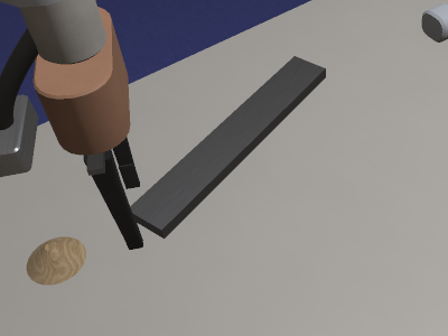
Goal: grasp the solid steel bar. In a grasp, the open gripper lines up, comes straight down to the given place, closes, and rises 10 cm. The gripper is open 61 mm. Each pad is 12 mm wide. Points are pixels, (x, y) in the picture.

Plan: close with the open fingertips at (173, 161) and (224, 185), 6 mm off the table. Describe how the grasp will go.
It swings in the fingers, since they grip too far from its center of mass.
